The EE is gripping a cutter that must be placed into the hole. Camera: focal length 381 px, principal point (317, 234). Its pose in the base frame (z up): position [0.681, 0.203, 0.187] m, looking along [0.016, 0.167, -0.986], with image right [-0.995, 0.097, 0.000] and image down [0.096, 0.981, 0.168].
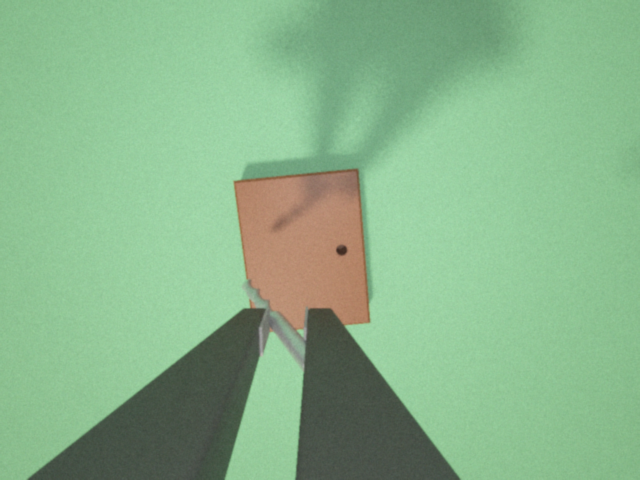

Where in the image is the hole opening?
(341, 250)

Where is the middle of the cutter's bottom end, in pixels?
(246, 283)

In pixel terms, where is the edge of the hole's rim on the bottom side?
(341, 255)

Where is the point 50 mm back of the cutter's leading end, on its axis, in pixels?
(287, 334)

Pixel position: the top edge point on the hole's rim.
(341, 244)

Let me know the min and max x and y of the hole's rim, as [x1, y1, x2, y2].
[336, 244, 347, 255]

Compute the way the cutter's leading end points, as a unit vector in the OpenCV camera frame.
[-0.39, -0.16, 0.91]

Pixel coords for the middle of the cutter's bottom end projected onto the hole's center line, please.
(347, 269)

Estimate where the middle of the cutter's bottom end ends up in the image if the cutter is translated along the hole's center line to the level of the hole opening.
(260, 261)

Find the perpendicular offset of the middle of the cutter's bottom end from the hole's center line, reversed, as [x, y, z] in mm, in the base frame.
[-39.8, -1.9, 0.0]

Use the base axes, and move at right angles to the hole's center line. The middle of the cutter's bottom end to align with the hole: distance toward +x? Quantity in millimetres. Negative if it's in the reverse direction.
-39.8

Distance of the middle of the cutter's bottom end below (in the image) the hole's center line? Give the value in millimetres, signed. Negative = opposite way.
5.8

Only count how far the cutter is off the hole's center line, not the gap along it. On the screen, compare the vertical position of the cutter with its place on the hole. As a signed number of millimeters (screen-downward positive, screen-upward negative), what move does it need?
-5.8 mm

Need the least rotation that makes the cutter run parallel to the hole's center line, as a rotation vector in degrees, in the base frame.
[3, 23, 0]

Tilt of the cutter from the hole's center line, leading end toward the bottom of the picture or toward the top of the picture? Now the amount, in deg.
Up, 0.3°

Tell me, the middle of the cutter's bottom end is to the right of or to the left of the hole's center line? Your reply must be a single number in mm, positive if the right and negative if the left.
-39.4

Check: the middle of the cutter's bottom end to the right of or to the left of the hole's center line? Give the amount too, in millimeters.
Left, 39.4 mm

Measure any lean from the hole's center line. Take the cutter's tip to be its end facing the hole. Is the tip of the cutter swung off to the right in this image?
No.

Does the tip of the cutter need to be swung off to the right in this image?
Yes.

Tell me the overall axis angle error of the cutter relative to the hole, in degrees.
23.1°
